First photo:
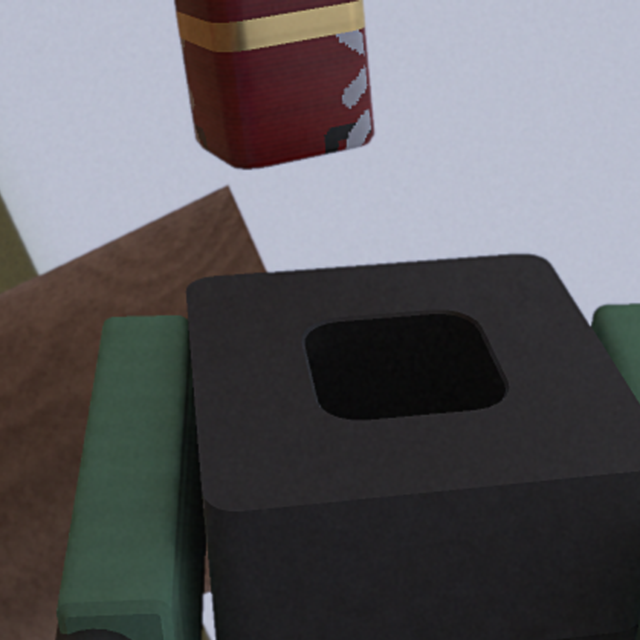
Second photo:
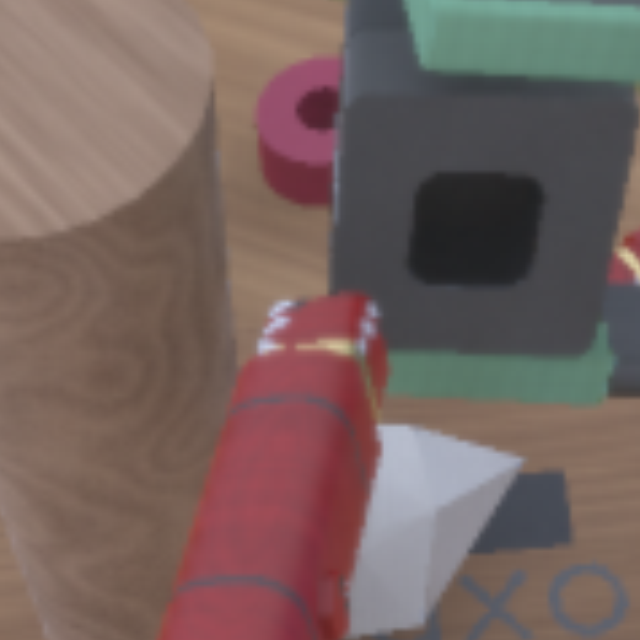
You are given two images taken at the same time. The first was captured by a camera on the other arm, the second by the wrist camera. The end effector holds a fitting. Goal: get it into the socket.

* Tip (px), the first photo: (284, 143)
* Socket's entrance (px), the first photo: (402, 361)
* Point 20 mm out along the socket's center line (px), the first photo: (409, 40)
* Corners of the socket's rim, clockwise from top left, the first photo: (299, 322), (469, 308), (515, 404), (323, 422)
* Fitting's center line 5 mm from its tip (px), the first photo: (274, 66)
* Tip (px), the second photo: (330, 340)
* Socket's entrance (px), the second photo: (474, 232)
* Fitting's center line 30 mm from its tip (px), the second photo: (269, 566)
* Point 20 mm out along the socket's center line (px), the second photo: (482, 358)
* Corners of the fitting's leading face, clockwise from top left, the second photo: (268, 303), (370, 290), (391, 376), (292, 387)
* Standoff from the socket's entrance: 9.5 mm
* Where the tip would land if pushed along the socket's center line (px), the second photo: (332, 282)
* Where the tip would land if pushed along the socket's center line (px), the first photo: (288, 271)
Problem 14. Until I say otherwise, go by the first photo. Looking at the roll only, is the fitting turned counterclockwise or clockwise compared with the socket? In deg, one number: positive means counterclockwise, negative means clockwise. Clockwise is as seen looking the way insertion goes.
16
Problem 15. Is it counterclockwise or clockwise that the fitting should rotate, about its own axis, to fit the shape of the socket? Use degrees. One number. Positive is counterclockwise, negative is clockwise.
-16
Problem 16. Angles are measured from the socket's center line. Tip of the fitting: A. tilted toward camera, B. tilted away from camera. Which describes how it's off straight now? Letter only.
A
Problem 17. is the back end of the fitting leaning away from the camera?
yes
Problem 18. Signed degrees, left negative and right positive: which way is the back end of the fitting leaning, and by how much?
-5°
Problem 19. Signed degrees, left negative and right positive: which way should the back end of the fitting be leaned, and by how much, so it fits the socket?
+5°
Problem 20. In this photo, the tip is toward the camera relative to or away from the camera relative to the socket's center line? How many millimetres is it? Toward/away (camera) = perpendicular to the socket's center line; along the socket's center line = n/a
Away, 11.7 mm
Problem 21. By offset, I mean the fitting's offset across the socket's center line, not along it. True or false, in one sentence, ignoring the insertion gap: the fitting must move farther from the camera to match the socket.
False, it must not move farther from the camera.
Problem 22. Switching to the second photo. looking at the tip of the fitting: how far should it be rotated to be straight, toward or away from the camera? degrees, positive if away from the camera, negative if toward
+3°
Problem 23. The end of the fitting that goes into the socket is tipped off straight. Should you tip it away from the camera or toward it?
away
